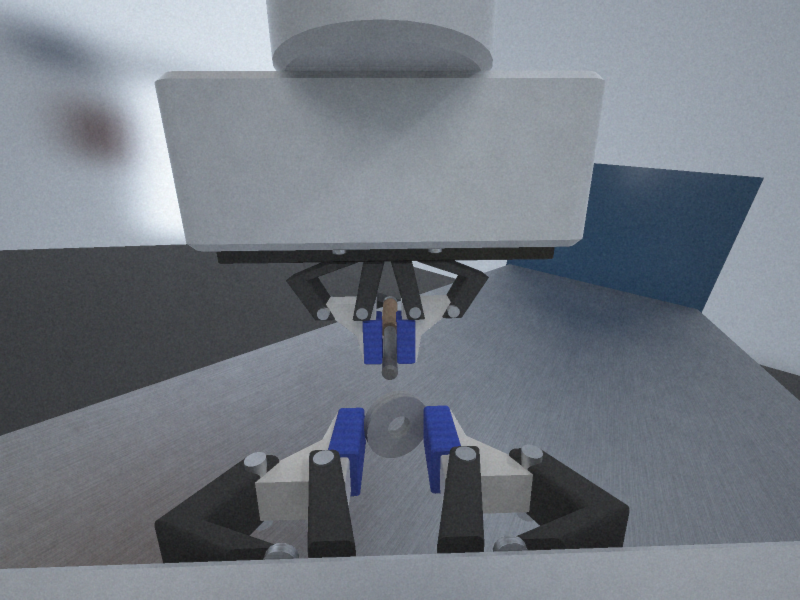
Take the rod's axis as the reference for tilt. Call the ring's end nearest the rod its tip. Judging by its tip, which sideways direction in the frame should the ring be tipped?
Right
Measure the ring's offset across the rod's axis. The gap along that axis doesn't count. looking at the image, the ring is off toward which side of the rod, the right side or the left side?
the right side
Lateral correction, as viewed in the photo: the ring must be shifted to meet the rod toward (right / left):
Left
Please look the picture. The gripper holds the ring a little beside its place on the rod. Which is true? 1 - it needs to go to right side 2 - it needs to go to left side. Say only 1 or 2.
2
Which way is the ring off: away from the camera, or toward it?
toward
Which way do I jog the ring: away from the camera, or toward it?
away
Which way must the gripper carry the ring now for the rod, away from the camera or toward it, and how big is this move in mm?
Away from the camera, 1.0 mm.
